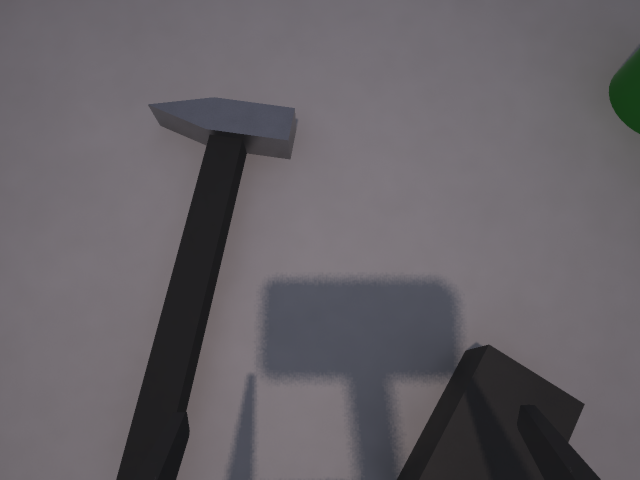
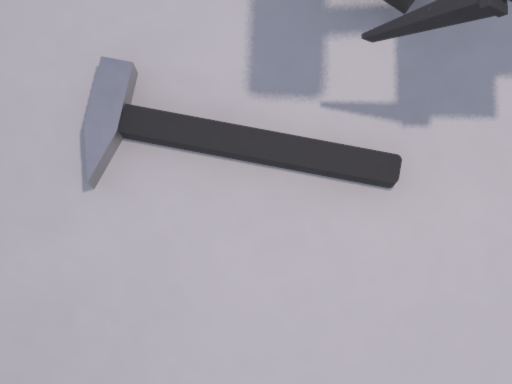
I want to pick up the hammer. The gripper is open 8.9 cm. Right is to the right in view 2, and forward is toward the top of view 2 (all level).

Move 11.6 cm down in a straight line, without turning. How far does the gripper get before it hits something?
About 9.6 cm
